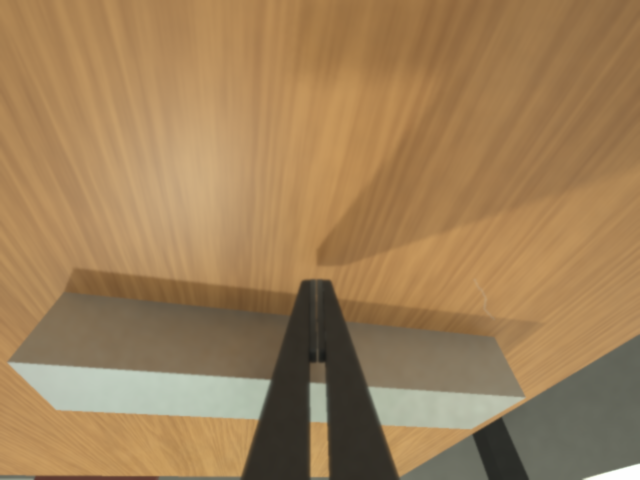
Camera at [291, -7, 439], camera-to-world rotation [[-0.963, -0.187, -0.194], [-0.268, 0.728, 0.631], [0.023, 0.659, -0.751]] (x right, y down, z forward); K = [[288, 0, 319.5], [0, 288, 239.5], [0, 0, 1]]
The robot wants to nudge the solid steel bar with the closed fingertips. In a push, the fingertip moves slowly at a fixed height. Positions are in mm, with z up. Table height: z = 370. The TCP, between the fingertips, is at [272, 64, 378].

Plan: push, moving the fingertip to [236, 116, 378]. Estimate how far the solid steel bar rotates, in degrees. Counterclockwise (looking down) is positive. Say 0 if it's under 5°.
-19

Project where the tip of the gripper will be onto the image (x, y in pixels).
[361, 368]

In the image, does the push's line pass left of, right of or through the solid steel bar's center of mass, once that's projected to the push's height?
Right of it
